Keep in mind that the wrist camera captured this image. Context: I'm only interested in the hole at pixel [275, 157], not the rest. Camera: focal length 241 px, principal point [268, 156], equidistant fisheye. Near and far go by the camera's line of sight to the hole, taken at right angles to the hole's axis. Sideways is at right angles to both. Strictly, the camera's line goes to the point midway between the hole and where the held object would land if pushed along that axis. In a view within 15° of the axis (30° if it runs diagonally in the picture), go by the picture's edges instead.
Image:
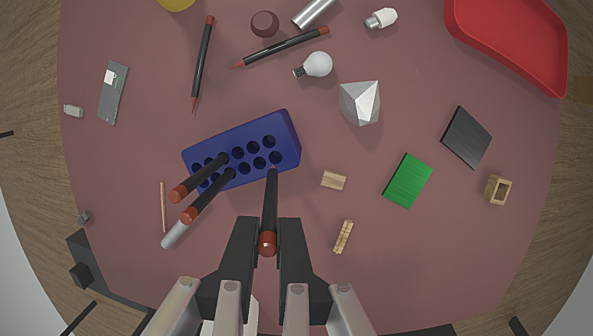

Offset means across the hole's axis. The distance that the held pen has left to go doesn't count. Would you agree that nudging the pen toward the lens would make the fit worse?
No
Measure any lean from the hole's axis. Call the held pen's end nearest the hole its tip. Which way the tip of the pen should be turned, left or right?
It should be turned to the right.
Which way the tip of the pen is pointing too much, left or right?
It points too much to the left.
